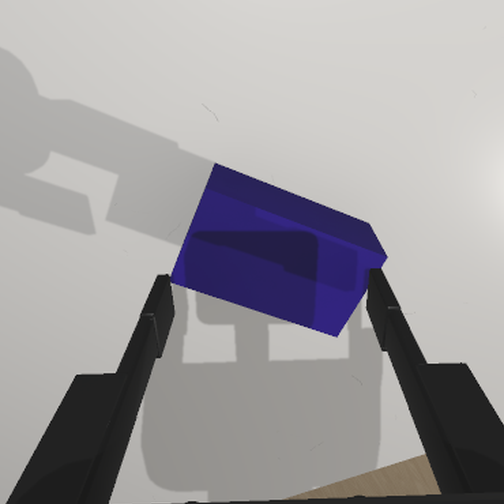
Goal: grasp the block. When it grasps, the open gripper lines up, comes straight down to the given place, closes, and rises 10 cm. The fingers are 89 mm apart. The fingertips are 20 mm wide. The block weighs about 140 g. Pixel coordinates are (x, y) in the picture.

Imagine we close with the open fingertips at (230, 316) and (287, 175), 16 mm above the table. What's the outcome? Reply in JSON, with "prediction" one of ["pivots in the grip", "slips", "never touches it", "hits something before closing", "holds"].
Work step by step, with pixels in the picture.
Way in: clear.
The fingers overlap it by 18 mm from their tips.
Width at the pads: 52 mm
Once gripped, the pads press on it head-on.
Weight: about 140 g
Center of mass: (276, 250), 9 mm horizontally from the middle of where it's gripped
The pads can hold that.
Answer: {"prediction": "holds"}
